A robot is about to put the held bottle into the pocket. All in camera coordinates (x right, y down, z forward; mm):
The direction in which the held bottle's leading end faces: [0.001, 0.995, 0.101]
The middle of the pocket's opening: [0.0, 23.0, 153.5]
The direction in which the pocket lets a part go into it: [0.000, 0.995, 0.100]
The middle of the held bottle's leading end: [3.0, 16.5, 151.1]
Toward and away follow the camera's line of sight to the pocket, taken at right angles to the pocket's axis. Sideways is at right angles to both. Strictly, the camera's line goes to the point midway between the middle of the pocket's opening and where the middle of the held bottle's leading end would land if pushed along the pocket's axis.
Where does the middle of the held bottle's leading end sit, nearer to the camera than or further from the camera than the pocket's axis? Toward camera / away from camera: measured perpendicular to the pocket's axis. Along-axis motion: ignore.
nearer
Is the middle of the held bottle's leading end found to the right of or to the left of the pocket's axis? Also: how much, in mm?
3 mm right
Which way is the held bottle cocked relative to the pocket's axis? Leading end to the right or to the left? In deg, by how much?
0°
